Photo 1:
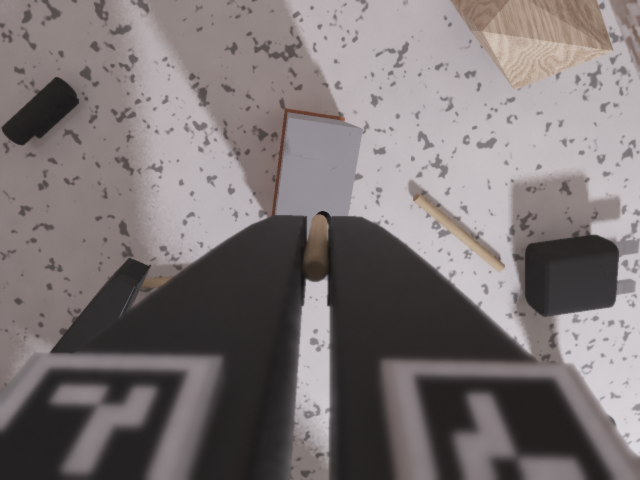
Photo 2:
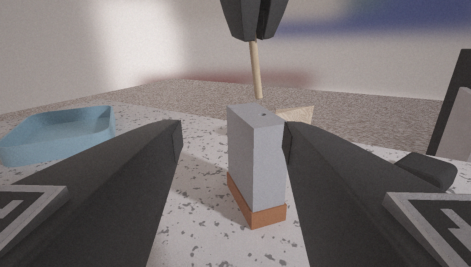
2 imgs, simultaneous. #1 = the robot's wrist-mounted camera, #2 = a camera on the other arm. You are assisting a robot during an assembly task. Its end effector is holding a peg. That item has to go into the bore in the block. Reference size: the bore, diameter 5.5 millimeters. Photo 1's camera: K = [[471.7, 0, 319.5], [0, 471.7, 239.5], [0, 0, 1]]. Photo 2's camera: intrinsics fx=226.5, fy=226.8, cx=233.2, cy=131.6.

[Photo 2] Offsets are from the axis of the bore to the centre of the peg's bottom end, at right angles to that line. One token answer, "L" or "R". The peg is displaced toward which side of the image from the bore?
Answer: L
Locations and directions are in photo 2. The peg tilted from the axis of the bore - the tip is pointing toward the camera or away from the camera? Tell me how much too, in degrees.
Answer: Toward, 2.7°
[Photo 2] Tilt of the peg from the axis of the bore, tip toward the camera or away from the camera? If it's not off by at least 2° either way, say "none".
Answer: Toward
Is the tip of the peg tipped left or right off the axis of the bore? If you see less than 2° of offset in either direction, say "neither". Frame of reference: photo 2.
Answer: Right
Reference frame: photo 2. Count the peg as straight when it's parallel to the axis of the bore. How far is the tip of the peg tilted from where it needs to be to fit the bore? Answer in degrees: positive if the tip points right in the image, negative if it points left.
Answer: +7.4°
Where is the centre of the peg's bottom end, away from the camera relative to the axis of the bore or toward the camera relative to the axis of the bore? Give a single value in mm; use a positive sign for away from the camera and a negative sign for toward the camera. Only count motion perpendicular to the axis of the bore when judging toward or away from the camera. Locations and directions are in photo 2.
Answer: 0.3
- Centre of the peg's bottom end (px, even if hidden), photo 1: (319, 222)
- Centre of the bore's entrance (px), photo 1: (322, 218)
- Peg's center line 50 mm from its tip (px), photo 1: (316, 255)
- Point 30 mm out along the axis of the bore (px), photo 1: (330, 244)
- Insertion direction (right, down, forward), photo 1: [-0.07, -0.29, 0.96]
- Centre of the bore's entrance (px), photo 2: (262, 114)
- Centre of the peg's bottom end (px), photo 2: (258, 98)
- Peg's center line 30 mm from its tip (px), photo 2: (253, 51)
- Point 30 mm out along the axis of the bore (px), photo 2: (263, 69)
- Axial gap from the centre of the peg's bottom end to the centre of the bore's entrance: 10.8 mm
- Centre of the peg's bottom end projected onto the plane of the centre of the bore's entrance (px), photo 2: (258, 114)
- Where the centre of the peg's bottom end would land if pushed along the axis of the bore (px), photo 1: (317, 214)
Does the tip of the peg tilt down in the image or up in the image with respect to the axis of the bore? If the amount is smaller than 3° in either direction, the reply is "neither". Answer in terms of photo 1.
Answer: Down
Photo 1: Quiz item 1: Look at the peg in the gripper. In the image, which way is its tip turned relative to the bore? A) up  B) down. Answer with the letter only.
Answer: B
